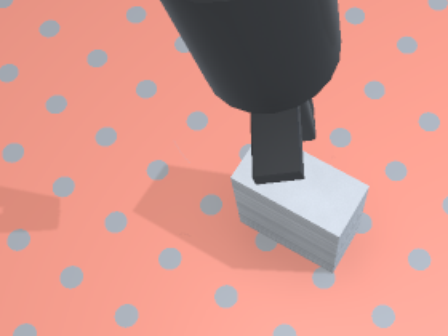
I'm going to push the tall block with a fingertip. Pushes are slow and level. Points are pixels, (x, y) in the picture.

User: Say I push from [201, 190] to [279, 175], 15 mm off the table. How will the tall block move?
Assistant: It slides, and turns clockwise by about 20° (seen from above).
